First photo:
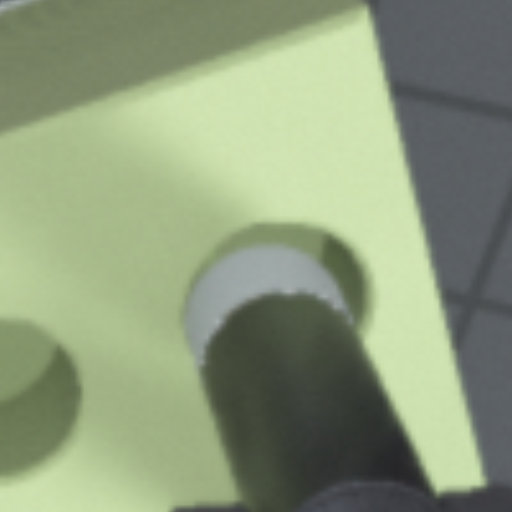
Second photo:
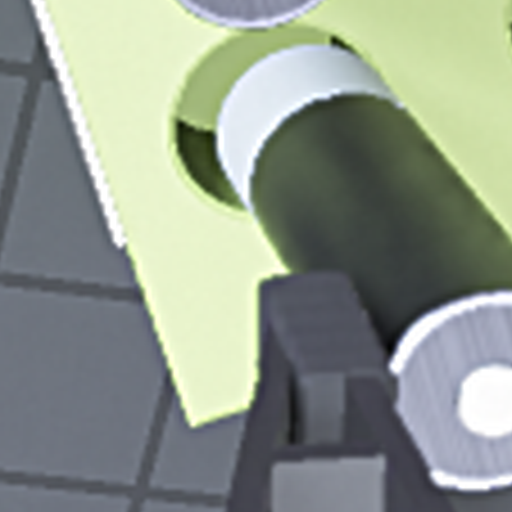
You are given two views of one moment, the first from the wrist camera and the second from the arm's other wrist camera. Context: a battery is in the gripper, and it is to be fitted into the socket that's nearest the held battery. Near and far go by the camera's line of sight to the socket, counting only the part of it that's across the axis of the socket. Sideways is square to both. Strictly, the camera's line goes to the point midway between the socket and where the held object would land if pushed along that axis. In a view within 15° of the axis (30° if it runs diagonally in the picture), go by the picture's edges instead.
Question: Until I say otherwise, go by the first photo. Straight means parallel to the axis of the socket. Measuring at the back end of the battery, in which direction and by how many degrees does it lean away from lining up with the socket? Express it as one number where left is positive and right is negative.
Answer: +2°
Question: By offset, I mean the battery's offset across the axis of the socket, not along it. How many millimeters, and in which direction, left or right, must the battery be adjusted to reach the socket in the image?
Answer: 1.7 mm, right
